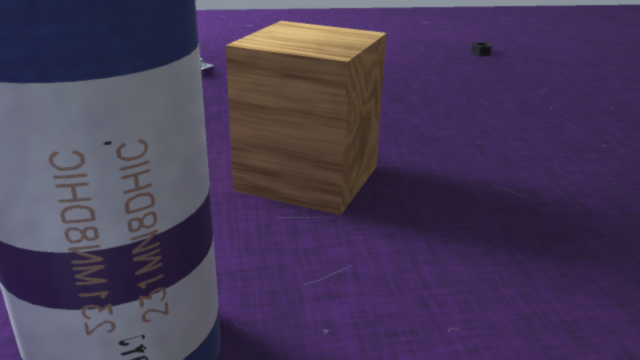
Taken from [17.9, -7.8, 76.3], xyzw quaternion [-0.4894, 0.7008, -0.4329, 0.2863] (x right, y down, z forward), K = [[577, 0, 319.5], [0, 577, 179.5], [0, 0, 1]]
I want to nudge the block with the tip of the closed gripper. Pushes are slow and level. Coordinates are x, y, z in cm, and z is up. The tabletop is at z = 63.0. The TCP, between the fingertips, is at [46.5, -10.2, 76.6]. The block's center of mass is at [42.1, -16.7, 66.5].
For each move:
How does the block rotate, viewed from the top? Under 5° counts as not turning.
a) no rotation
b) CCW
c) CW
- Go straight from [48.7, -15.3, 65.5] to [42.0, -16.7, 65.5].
c
